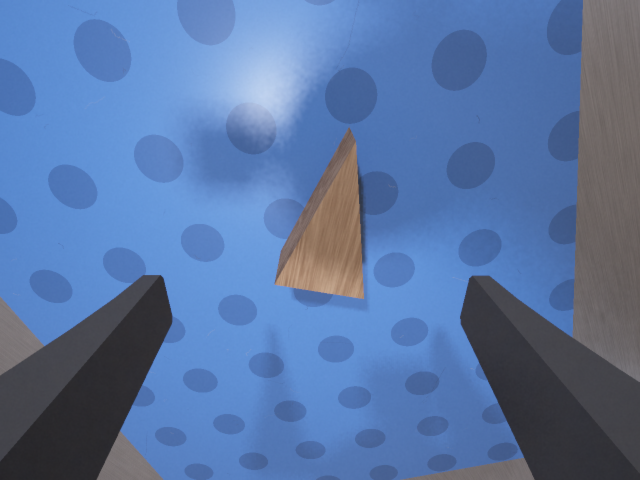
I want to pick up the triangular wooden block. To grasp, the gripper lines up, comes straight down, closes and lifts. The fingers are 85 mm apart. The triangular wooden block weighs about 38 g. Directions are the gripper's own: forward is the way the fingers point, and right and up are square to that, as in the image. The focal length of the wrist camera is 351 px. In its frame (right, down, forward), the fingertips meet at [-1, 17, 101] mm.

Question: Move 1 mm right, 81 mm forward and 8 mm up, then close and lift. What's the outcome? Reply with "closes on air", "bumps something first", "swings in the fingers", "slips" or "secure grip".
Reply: secure grip

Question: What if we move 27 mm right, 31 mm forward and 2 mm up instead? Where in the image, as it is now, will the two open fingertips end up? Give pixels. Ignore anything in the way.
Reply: [273, 241] and [506, 242]

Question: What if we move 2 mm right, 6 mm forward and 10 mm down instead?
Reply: [187, 312] and [457, 312]

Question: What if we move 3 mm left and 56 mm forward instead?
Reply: [210, 218] and [408, 218]

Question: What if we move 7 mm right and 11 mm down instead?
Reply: [198, 326] and [480, 326]

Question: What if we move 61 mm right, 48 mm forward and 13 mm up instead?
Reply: [364, 196] and [581, 197]

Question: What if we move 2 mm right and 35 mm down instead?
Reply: [194, 383] and [449, 383]
